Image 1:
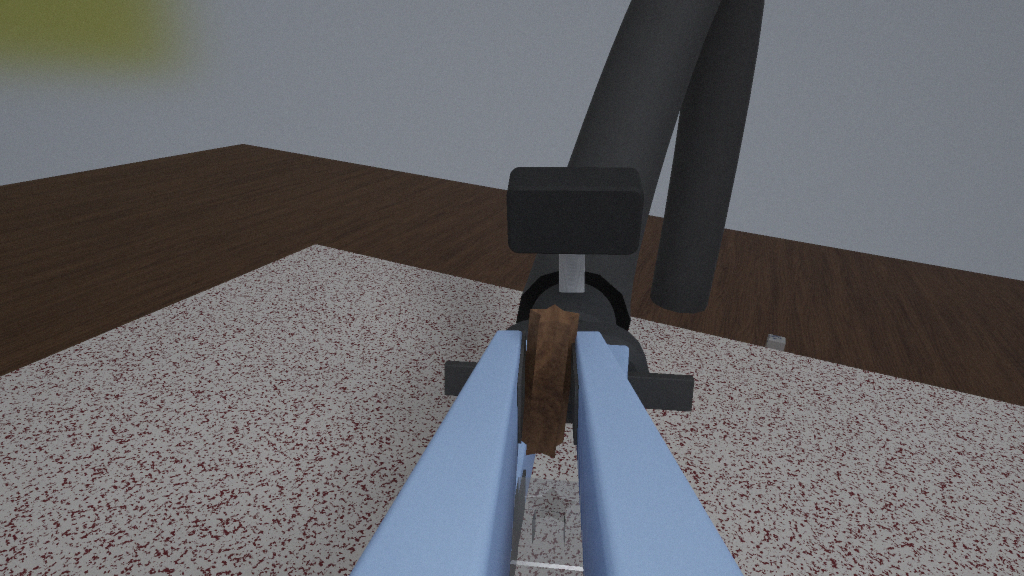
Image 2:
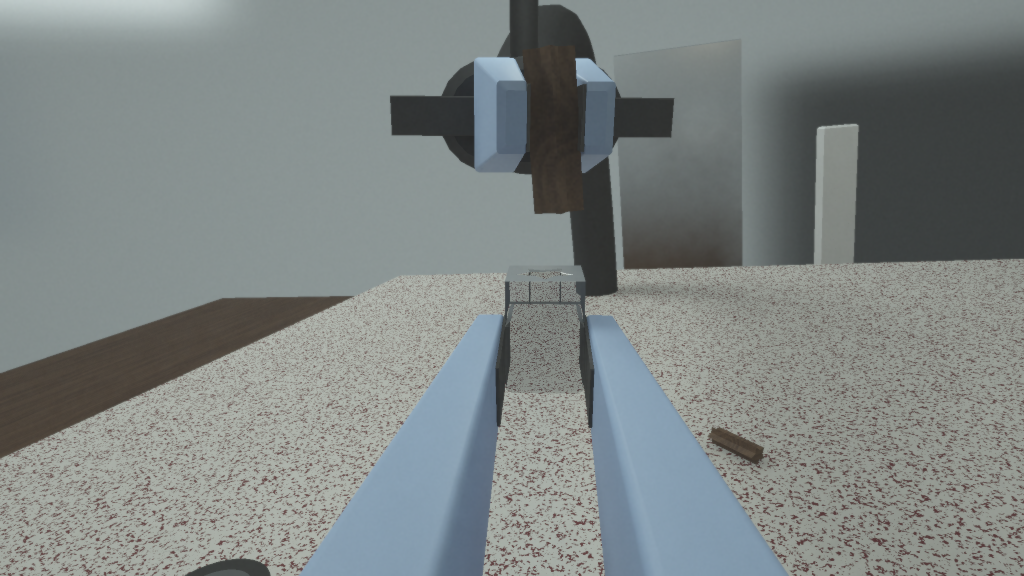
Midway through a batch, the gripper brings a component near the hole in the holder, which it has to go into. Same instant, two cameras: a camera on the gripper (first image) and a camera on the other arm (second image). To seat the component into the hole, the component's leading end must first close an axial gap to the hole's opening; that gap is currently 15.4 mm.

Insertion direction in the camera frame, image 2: [0.01, 0.97, 0.23]
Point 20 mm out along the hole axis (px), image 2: (545, 190)
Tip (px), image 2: (558, 211)
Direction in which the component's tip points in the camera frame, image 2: [0.08, 0.97, 0.24]
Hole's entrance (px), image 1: (550, 504)
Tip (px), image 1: (540, 444)

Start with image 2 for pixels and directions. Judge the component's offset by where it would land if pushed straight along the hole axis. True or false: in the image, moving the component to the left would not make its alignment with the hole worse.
True

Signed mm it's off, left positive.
-3.1 mm
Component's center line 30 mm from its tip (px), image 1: (552, 336)

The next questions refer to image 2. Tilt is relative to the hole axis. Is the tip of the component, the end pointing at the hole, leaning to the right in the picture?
Yes

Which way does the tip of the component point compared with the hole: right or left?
Right
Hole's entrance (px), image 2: (545, 273)

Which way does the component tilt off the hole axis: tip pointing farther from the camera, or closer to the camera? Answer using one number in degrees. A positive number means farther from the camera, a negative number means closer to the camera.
1
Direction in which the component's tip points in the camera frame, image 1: [-0.07, 0.92, 0.38]
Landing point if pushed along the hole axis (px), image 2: (557, 276)

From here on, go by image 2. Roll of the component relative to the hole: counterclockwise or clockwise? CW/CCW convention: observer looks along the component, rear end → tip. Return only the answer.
Counterclockwise

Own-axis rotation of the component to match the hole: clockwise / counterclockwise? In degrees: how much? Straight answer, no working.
Clockwise, 4°
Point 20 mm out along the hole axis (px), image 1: (552, 438)
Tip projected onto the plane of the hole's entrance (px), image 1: (539, 494)
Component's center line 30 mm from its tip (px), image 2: (549, 75)

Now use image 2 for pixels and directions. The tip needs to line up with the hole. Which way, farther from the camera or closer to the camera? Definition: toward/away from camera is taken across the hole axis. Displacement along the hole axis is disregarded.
Farther

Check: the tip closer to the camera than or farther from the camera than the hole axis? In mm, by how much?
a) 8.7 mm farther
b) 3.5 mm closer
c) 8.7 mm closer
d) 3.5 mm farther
b
